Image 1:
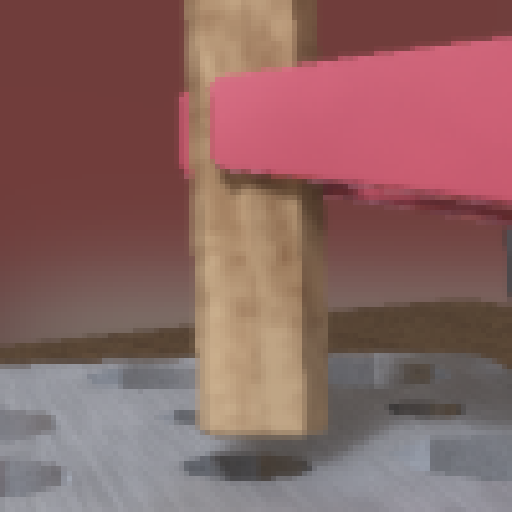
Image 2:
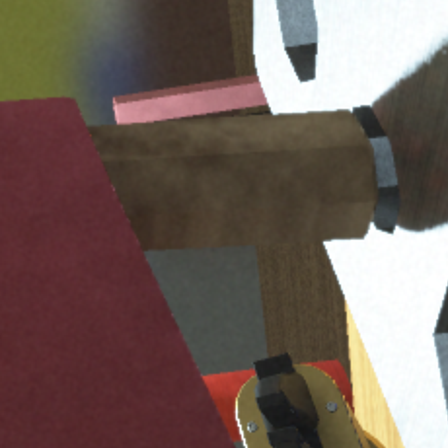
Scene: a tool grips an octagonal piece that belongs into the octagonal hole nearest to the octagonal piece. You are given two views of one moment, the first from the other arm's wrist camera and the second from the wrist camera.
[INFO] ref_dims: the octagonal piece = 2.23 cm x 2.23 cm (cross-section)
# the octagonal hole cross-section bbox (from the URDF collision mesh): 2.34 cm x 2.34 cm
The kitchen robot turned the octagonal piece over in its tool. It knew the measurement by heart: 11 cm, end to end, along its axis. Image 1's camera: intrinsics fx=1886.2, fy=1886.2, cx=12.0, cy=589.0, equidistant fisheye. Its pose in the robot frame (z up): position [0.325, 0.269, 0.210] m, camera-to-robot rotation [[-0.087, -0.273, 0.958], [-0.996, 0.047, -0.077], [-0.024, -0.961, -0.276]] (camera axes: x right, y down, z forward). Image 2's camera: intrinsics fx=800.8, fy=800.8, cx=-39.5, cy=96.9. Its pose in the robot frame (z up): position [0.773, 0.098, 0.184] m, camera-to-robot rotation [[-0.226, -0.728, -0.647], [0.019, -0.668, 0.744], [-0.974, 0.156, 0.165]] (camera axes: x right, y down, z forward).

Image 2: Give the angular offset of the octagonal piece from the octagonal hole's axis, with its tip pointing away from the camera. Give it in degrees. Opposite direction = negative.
5
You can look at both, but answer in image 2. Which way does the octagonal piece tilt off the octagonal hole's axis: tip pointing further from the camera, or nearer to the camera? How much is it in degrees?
further, 5°
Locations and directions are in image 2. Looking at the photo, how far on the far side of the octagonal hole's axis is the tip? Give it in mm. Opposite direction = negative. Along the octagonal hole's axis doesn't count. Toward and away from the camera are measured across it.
-5.5
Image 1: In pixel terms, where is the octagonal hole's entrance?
[247, 466]
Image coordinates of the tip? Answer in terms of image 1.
[263, 433]
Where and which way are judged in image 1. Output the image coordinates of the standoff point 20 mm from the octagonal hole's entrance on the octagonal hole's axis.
[247, 357]
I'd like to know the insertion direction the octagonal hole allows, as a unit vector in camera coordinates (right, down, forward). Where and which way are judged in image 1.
[0.02, 0.96, 0.28]
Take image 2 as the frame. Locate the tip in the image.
[352, 173]
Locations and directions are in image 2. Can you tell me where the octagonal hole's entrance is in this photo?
[372, 168]
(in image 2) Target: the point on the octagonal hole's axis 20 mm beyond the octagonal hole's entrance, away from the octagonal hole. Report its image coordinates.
[259, 183]
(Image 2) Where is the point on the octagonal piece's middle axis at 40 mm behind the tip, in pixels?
[123, 186]
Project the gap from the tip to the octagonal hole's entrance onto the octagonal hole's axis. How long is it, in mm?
5.1 mm
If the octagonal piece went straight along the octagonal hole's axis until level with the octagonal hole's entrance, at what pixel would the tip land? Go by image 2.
[382, 169]
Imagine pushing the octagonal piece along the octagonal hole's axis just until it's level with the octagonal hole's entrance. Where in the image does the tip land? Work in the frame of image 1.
[262, 461]
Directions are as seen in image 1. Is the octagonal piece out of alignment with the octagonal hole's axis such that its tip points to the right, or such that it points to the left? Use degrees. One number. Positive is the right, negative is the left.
1
